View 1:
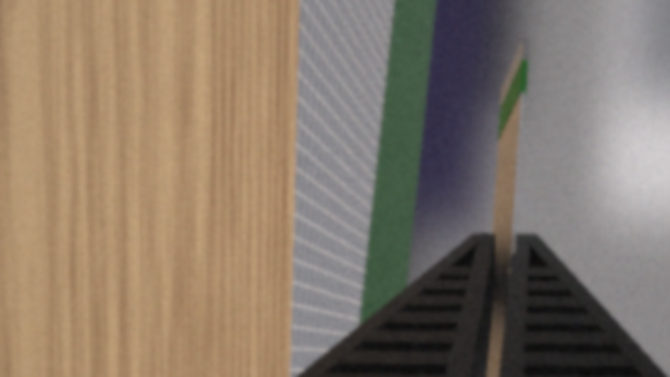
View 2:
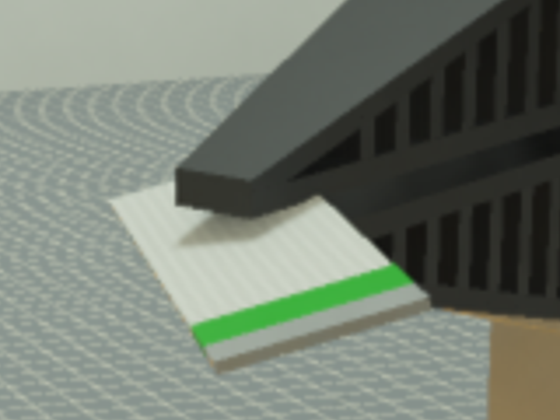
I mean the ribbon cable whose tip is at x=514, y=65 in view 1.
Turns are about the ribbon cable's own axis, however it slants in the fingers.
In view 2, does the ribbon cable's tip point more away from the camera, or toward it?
toward
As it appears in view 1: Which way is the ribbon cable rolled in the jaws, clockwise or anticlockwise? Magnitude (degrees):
15° clockwise
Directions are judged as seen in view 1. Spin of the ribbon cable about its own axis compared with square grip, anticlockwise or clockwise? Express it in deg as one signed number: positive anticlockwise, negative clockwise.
-15
